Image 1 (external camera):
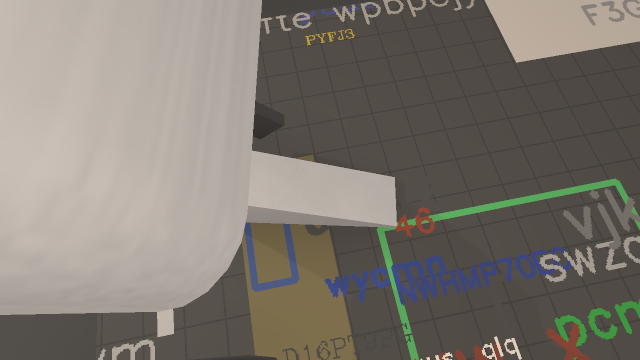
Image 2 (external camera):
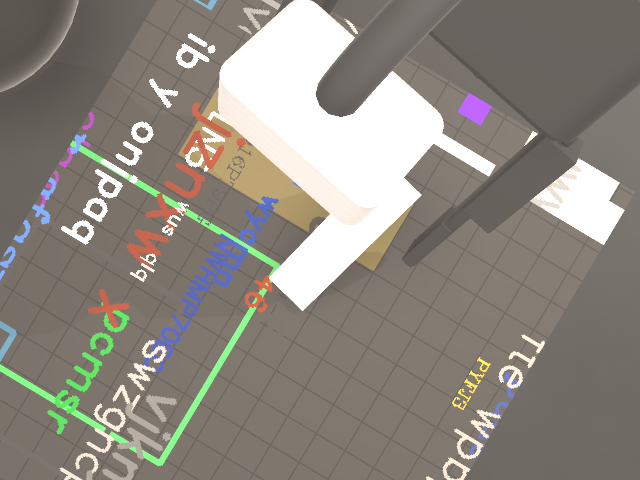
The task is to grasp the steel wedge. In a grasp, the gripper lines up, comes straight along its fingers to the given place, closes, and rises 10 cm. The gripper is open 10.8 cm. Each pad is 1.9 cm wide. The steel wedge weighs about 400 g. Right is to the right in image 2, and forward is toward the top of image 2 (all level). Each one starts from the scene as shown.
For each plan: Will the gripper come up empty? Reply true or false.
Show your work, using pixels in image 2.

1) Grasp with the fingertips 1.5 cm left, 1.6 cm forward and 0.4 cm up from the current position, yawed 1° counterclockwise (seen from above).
Open fingertips: [235, 94] and [382, 220]
Their height above the table: 2.2 cm
Way in: a finger hits the steel wedge at [413, 188].
Answer: true

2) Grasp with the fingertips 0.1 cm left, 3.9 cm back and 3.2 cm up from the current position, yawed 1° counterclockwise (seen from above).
Open fingertips: [255, 187] and [416, 326]
Their height above the table: 5.0 cm
Way in: clear.
Between the pads: nothing. They close 2.5 cm to the side of it.
Answer: true
